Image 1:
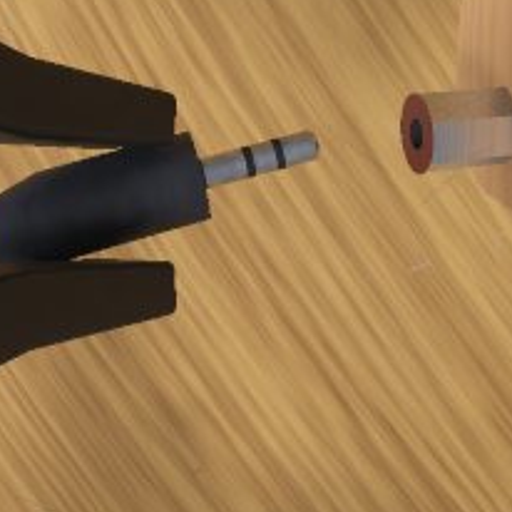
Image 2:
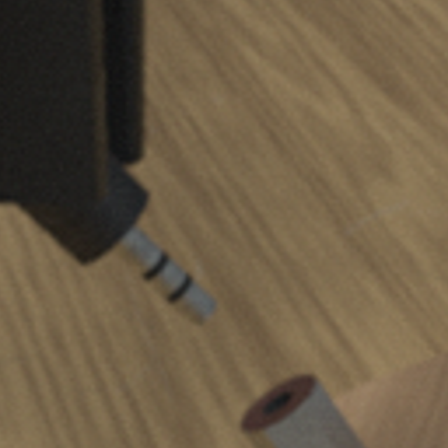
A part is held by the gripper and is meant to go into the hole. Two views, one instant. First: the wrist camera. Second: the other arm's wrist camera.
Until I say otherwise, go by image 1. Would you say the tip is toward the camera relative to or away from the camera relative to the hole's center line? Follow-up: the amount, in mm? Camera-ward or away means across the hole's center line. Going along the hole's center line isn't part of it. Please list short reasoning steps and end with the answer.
Image 1: tip at [316, 143], hole at [416, 133]
Image 2: tip at [207, 316], hole at [277, 403]
Let g be the gap along the axis, d the offset away from image 1's camera, and s the offset downward in image 1
s ≈ 0.0 mm
In image 1 it looks 11.6 mm out along the axis: 0.92 g + 0.4 d = 11.6
In image 2 it looks -0.5 mm across the axis (right is positive): -0.95 d - 0.31 s = -0.5
Solving: g = 12.4 mm, d = 0.5 mm
Answer: 0.5 mm away

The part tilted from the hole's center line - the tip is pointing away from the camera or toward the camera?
Toward

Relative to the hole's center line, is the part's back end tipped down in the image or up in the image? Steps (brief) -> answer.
Tip at [316, 143]
30 mm back along its center line: [62, 213]
If it were straight, that would be at [55, 172]
The difference has a component of 42.4 px down in the image
At about 9.49 px/mm, that's 42.4 / 9.49 = 4.5 mm
Its back end leans asin(4.5 / 30) = 9° that way, so its tip points up in the image
Answer: Down
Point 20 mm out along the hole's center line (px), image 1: [253, 150]
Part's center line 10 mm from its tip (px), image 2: [141, 253]
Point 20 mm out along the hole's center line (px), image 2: [169, 255]
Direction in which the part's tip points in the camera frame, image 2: [0.71, 0.61, 0.34]
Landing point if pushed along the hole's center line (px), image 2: [273, 405]
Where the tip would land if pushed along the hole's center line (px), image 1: [414, 134]

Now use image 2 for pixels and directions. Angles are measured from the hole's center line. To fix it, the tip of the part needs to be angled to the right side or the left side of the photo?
It needs to be angled to the left side.

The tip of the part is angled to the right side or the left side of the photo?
It is angled to the right side.
